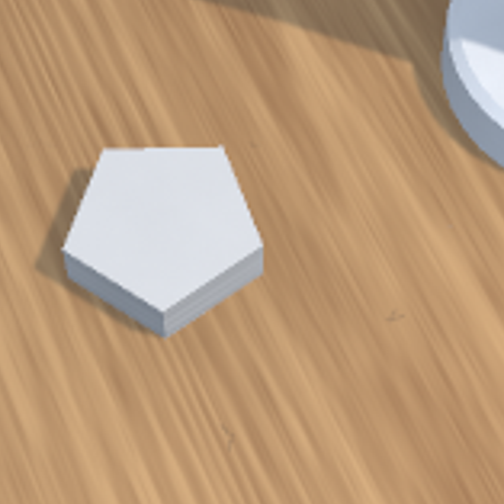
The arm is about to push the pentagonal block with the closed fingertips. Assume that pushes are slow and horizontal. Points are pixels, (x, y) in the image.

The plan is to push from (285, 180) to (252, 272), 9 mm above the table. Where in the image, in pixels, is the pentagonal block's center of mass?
(164, 233)

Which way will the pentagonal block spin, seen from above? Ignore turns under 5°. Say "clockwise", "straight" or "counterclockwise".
clockwise
